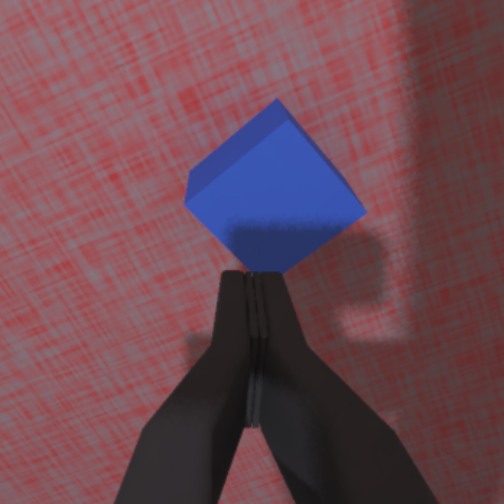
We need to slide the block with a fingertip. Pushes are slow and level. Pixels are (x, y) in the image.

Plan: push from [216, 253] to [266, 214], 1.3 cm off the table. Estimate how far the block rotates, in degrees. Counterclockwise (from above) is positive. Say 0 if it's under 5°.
25
